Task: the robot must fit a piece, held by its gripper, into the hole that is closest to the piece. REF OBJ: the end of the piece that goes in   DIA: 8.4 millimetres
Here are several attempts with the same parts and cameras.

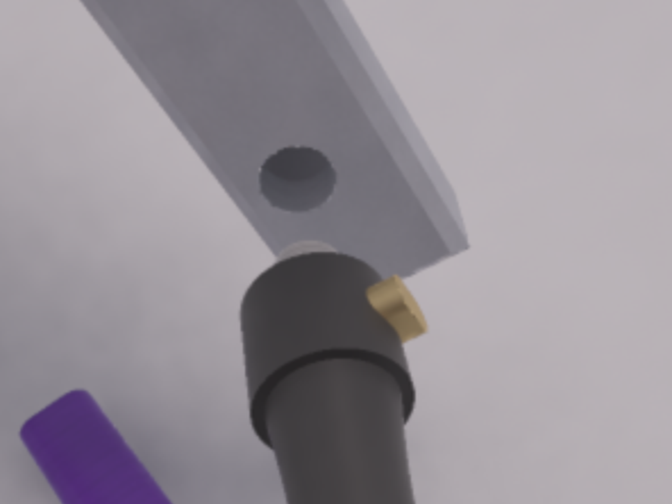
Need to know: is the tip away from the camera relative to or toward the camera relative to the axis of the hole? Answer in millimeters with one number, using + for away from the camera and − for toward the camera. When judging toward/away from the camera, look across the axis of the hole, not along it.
4.5
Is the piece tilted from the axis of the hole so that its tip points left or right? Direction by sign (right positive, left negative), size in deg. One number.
-4
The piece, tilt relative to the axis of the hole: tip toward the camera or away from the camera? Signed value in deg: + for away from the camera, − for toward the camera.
-3
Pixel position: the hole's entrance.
[297, 180]

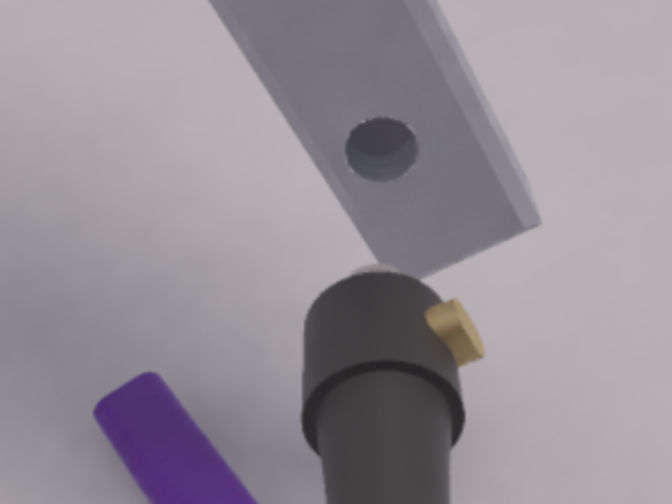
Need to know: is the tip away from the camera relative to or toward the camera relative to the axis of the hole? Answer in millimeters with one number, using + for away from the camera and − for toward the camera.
8.5
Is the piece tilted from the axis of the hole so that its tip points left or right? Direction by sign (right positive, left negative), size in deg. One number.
0
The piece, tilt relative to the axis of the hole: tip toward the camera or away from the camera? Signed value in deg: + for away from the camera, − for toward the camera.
-1
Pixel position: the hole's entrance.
[381, 150]
